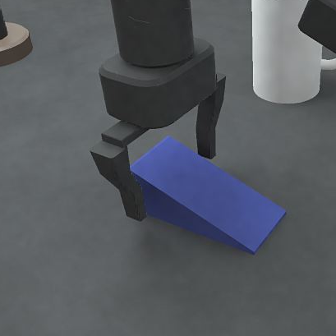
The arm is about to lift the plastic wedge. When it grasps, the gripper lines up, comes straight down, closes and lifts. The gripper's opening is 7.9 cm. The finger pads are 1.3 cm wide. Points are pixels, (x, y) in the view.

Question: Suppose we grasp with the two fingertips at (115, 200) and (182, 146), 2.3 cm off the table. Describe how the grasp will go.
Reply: It's held firmly, and lifts cleanly.
